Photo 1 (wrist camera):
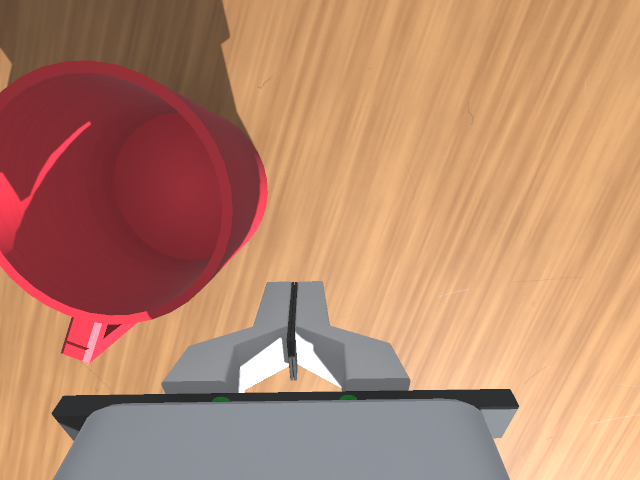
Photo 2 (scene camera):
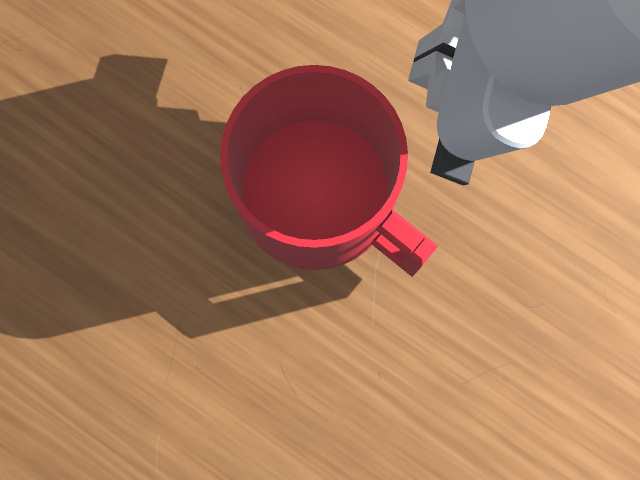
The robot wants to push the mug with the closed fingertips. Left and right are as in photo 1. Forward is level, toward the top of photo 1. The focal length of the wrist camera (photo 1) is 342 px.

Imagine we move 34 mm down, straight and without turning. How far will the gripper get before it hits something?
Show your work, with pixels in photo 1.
Path of the gripper's tip: (296, 301) to (300, 276)
Height above the table: 63 mm to 29 mm
Nothing is in the way.
Answer: All the way

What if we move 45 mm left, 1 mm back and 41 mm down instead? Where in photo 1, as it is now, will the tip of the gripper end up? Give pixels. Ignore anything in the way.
(214, 273)

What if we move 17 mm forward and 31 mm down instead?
(299, 243)

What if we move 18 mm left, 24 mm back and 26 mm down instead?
(263, 327)

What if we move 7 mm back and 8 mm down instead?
(297, 310)

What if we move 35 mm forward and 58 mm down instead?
(302, 201)

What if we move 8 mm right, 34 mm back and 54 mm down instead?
(316, 321)

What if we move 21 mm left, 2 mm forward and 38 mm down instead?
(259, 270)

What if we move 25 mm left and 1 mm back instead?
(234, 304)
